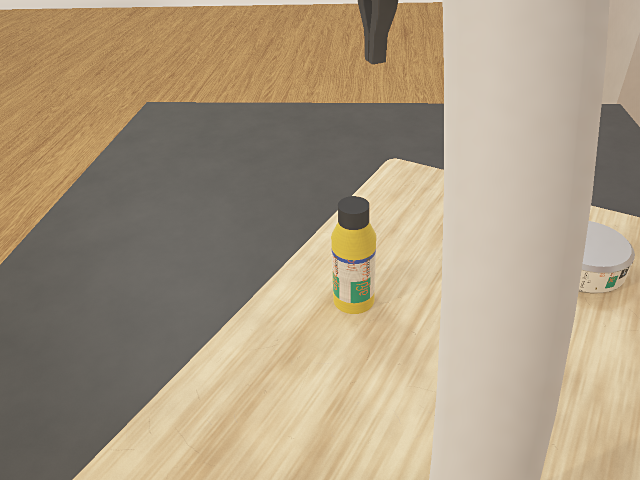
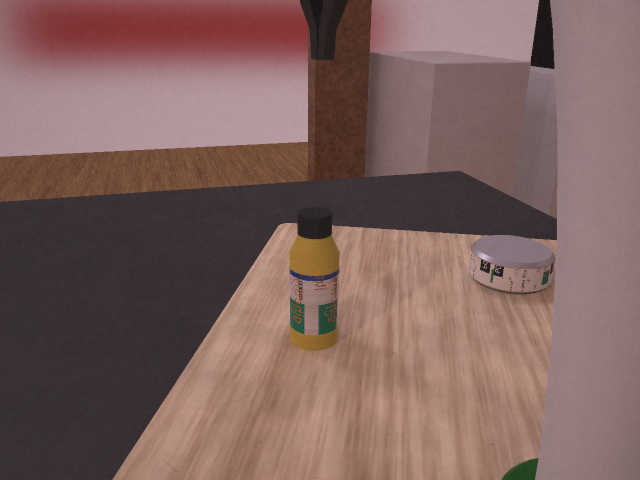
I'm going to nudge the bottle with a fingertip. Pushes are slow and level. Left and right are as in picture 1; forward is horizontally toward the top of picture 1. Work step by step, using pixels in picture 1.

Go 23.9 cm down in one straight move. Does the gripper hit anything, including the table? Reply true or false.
Path of the gripper's tip: [375, 60] to [370, 283]
Height above the table: 22.9 cm to -1.1 cm
After 17.7 cm, the body of the gripper hits the bottle at [368, 202].
Answer: true
